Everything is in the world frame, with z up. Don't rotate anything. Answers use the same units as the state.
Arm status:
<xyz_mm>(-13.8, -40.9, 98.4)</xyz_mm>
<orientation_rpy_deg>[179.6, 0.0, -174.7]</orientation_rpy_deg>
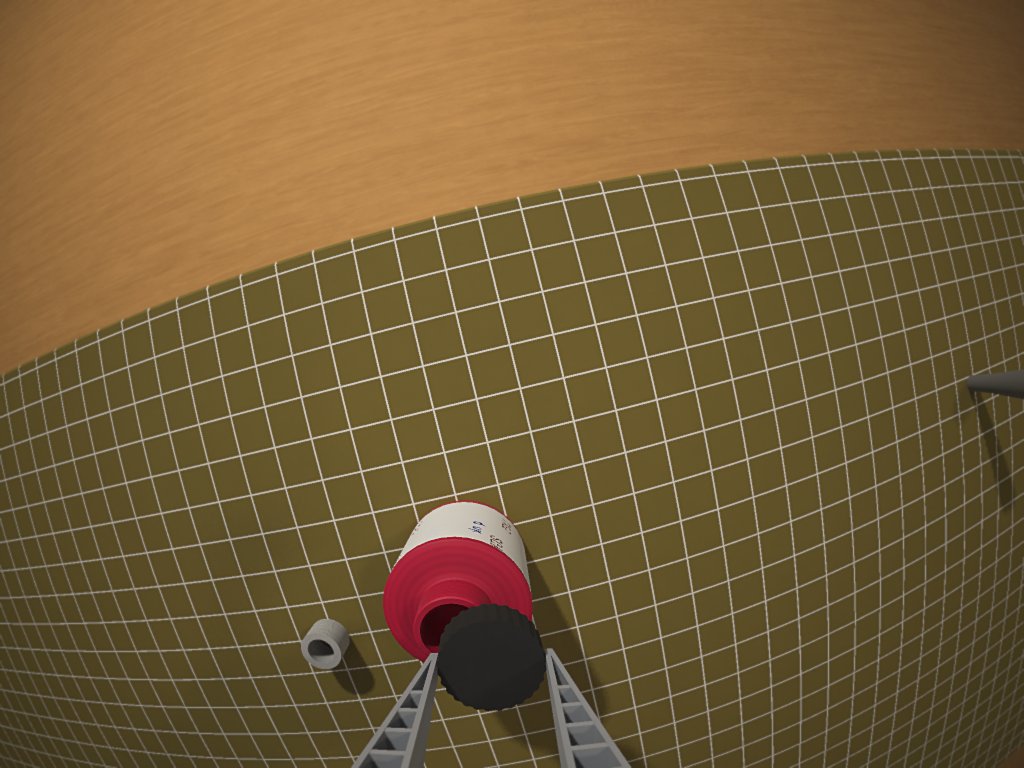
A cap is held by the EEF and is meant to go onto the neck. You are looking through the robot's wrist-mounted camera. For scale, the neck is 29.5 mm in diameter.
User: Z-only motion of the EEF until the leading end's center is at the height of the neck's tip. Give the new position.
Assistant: (-13.8, -40.9, 92.0)
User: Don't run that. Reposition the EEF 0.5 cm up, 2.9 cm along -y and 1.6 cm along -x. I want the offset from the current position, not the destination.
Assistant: (-16.0, -29.0, 5.0)
